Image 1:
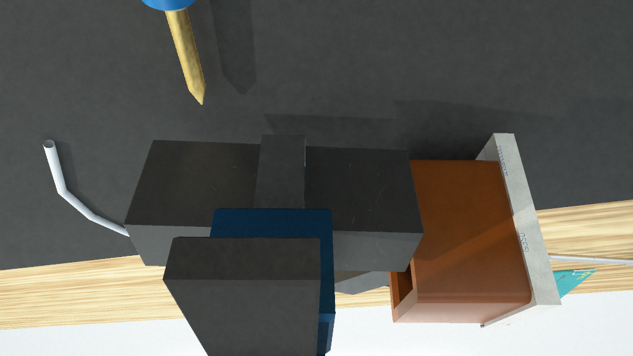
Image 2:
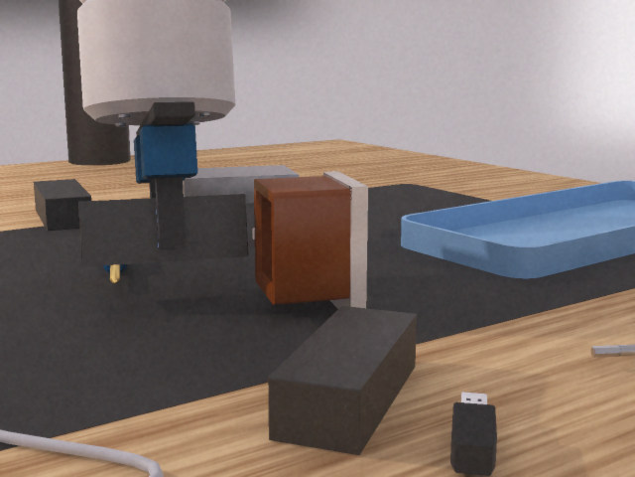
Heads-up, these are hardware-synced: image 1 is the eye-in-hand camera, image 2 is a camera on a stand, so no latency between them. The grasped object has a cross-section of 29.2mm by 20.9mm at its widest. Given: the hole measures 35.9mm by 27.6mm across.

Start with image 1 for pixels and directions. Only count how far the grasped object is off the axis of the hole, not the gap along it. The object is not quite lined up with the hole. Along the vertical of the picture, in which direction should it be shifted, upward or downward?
Downward
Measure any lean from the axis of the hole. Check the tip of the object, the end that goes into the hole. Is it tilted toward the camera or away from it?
Away from it
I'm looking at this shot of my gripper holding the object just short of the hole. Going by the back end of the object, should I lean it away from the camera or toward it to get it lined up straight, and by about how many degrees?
Away from the camera, 2°
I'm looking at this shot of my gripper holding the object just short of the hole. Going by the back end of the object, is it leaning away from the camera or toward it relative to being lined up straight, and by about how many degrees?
Toward the camera, 2°
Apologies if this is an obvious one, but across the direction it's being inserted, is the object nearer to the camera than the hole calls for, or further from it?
nearer
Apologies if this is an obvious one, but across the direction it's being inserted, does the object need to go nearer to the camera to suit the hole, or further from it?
further
